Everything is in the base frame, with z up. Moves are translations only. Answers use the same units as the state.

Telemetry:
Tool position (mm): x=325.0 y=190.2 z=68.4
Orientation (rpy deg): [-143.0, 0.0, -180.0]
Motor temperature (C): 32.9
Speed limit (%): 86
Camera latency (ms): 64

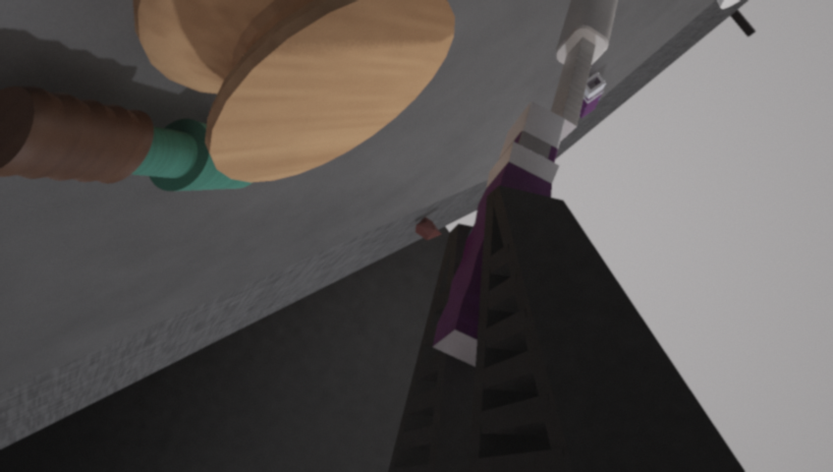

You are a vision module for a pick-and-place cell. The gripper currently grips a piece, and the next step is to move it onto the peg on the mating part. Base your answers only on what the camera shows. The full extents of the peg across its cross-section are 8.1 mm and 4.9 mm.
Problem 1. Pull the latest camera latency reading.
64 ms

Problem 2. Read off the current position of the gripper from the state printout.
x=325.0 y=190.2 z=68.4
